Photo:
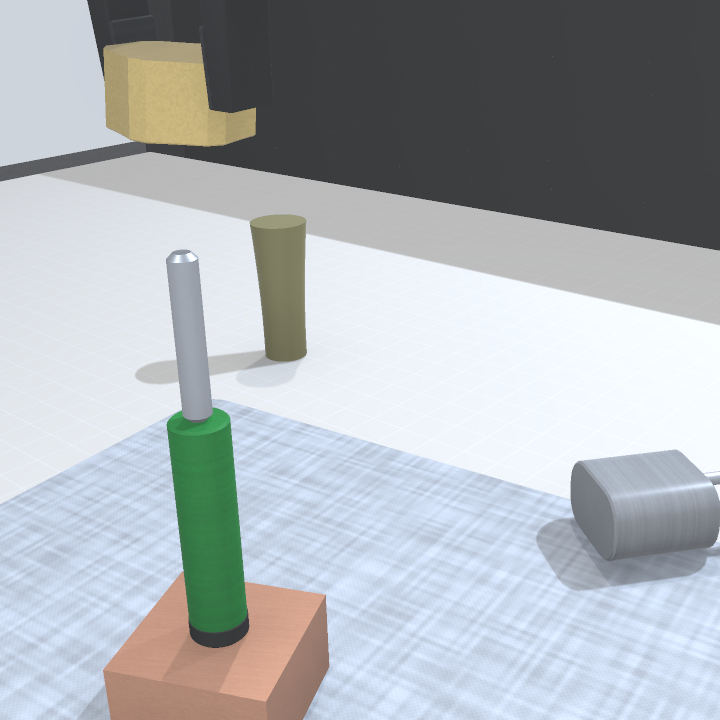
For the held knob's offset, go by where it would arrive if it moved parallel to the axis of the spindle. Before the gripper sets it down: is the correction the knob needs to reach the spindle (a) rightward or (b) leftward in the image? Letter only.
b
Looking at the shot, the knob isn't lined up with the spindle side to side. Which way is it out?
Right
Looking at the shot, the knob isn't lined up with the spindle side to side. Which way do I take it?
Left
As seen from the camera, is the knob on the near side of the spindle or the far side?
far
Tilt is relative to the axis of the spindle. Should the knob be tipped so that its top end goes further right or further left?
left
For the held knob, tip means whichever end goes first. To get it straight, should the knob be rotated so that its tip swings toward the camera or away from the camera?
Toward the camera
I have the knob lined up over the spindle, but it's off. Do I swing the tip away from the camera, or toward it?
Toward the camera.
